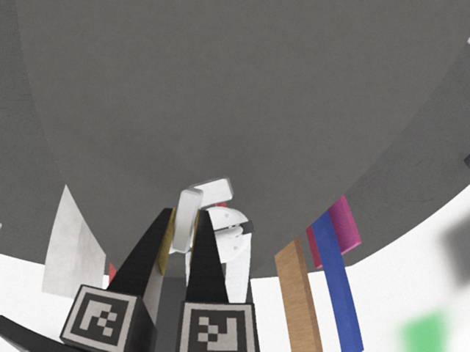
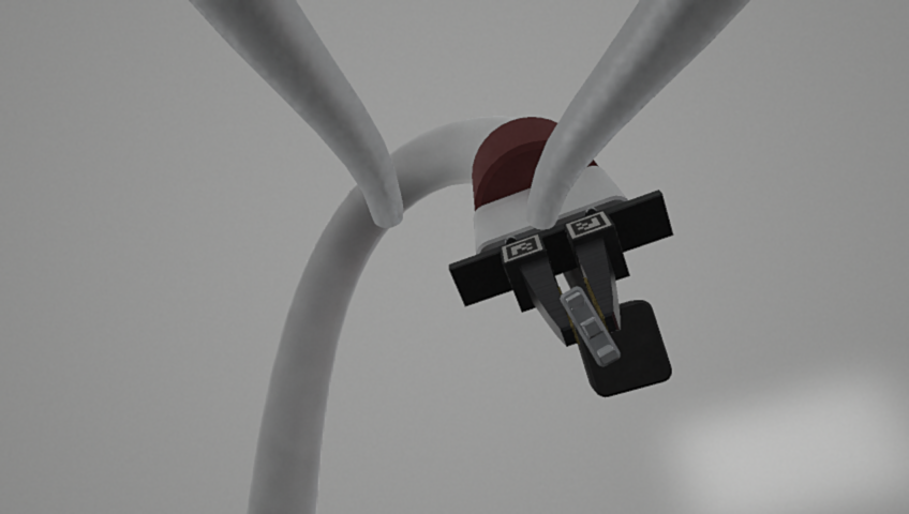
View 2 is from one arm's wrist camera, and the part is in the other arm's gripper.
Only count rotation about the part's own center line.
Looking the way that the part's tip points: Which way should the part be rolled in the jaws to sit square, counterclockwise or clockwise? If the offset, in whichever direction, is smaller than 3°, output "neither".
counterclockwise
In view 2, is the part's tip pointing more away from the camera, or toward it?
toward
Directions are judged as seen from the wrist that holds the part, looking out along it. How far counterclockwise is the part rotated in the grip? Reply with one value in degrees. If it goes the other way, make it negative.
-10.9
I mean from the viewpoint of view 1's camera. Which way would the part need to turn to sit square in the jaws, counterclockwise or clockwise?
counterclockwise
